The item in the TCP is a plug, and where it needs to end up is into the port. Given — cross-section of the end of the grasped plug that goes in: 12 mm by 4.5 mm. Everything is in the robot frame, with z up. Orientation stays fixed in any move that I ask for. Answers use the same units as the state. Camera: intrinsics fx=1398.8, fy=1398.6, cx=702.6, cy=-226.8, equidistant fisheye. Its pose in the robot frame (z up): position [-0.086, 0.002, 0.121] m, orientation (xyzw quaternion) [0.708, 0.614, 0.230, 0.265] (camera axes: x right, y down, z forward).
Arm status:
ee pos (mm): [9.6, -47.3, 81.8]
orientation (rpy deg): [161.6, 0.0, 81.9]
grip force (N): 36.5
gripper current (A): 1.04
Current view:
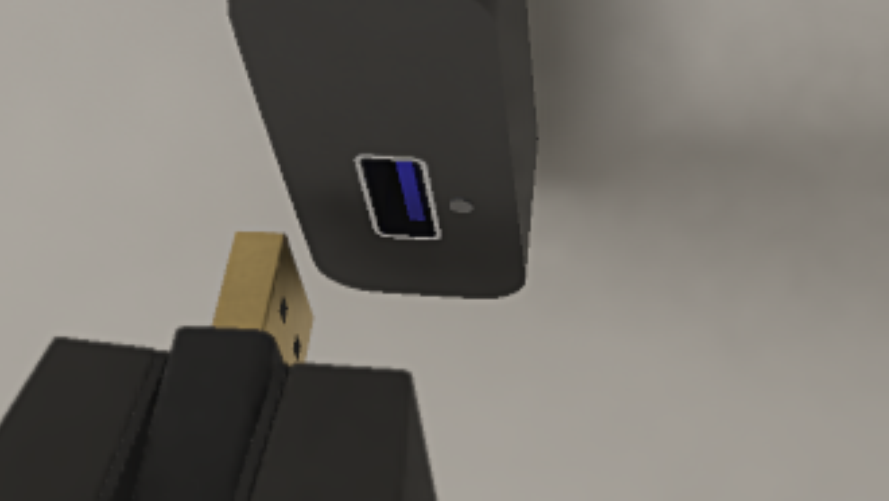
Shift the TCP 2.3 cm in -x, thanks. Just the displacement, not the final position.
[-23.0, 0.0, 0.0]
